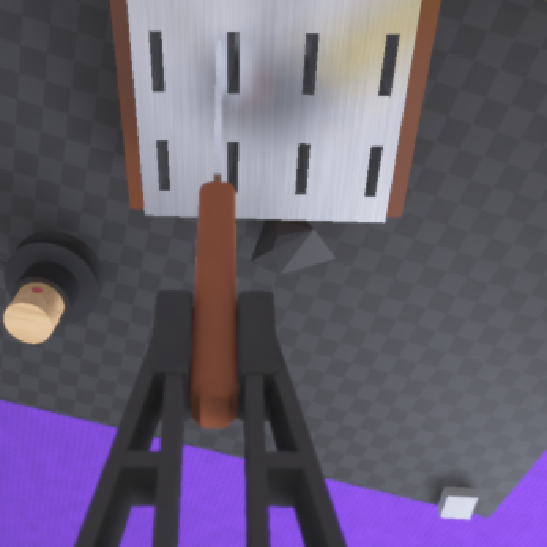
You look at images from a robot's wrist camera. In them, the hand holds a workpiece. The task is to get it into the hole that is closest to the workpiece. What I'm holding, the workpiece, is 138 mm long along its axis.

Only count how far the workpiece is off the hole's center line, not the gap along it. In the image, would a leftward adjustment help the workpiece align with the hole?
No
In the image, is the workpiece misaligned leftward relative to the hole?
Yes
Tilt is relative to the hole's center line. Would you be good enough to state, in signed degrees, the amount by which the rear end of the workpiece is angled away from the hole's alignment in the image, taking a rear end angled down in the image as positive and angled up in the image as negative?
+16°
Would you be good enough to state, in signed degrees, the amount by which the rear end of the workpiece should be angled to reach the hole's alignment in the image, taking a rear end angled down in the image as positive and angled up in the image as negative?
-16°
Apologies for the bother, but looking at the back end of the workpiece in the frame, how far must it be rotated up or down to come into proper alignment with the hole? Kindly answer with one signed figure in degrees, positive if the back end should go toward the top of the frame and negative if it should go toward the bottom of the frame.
+16°
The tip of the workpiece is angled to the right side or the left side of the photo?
It is angled to the left side.
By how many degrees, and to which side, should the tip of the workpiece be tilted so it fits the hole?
4° to the right
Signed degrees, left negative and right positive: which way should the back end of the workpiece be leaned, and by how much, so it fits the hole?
-4°
